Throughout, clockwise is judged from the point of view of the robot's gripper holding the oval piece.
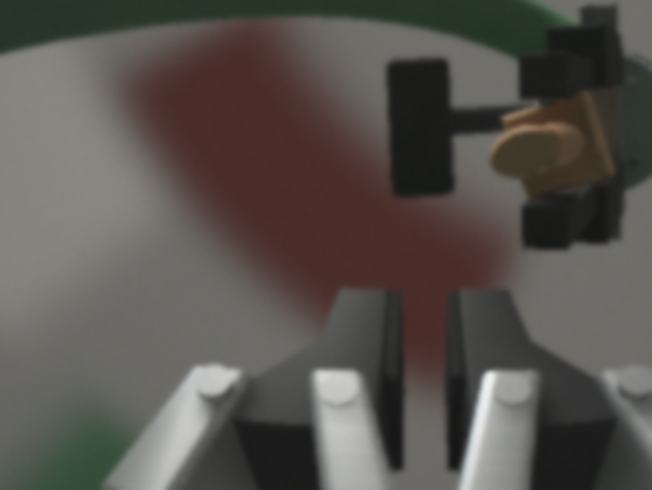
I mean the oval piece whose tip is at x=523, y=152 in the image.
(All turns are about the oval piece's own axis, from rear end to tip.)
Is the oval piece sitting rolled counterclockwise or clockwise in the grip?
clockwise
